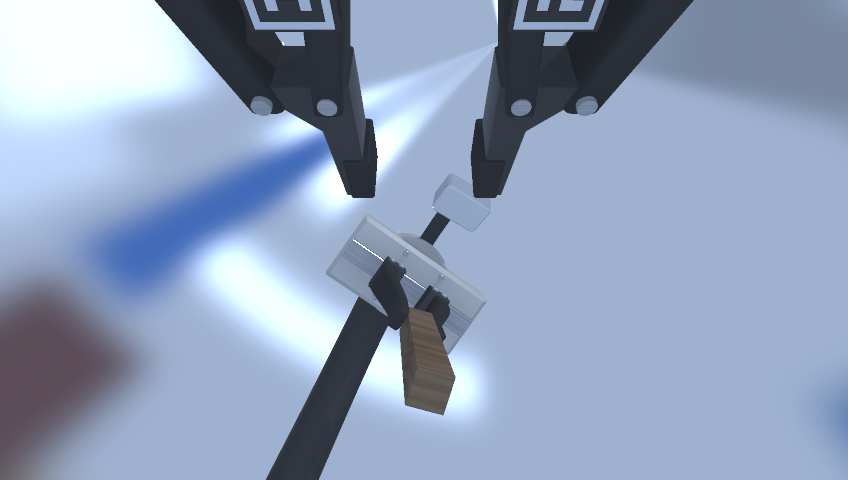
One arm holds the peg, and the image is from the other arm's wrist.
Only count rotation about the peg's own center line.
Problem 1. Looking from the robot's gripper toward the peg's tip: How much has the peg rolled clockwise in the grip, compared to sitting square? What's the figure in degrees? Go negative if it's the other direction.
18
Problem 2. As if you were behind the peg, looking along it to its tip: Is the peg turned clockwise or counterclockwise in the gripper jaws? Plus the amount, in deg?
clockwise, 18 degrees
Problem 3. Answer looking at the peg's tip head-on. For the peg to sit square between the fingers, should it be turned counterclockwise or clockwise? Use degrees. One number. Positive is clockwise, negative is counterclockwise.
18
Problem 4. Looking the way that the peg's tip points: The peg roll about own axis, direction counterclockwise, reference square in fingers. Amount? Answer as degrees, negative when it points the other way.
-18
